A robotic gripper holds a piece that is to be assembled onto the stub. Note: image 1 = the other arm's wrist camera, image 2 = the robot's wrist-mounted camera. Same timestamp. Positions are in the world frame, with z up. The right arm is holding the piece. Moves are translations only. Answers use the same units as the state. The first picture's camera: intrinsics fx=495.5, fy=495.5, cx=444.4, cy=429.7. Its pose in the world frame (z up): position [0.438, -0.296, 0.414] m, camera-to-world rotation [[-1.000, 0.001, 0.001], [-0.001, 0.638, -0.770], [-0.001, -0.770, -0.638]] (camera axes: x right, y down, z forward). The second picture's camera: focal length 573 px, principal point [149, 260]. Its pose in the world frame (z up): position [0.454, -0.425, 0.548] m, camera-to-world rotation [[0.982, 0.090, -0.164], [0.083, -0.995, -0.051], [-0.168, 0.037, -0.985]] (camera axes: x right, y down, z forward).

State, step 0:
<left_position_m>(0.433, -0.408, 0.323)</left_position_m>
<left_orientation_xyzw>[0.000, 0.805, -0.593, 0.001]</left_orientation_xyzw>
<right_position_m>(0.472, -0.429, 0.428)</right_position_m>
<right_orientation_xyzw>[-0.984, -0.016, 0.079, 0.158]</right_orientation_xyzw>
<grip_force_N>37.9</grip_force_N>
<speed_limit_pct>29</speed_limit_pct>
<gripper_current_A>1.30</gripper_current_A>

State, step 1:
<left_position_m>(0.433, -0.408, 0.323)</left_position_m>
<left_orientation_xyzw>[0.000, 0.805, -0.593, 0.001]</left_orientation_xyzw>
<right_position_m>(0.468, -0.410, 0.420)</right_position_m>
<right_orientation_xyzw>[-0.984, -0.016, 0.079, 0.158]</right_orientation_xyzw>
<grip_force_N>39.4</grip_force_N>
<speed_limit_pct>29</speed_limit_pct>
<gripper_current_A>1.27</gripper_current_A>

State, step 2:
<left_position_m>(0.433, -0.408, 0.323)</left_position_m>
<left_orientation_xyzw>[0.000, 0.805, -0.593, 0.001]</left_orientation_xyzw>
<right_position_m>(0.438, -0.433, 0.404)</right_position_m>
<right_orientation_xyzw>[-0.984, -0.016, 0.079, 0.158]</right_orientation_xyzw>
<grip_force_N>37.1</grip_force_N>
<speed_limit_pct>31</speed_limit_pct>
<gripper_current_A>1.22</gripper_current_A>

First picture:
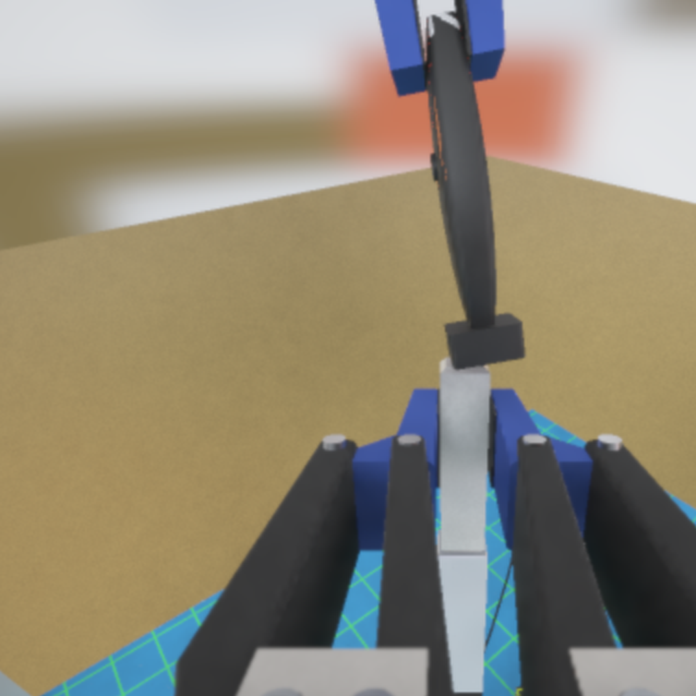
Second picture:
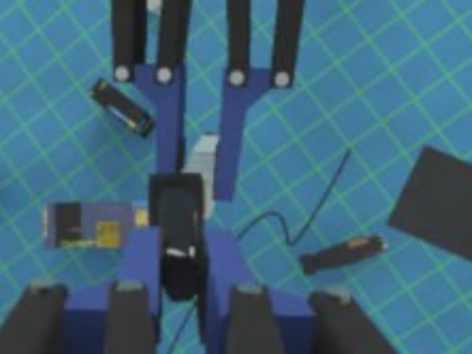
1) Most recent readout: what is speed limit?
31%
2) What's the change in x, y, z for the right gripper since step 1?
(-0.030, -0.023, -0.016)
